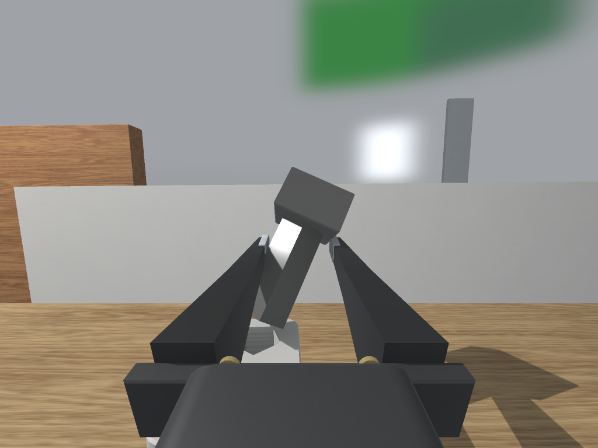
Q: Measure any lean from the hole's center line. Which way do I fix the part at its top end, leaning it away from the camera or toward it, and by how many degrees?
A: Toward the camera, 19°

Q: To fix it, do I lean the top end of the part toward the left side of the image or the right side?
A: Left side

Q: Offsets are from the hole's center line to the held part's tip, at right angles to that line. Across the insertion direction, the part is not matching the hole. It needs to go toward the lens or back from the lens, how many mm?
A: Toward the lens, 2 mm.

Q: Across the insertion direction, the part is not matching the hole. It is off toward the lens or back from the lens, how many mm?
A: Back from the lens, 2 mm.

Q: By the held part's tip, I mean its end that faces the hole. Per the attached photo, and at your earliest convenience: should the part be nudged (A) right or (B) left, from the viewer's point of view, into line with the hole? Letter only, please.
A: B
